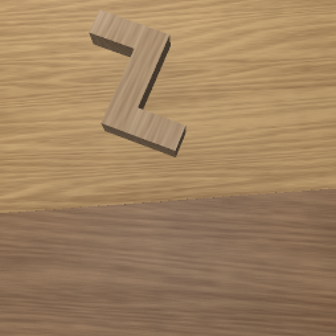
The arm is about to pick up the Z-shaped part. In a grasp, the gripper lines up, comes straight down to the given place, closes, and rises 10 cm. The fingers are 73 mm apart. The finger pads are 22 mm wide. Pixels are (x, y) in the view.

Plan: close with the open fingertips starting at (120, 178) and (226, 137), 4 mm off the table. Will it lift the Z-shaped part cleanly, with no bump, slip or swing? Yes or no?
No
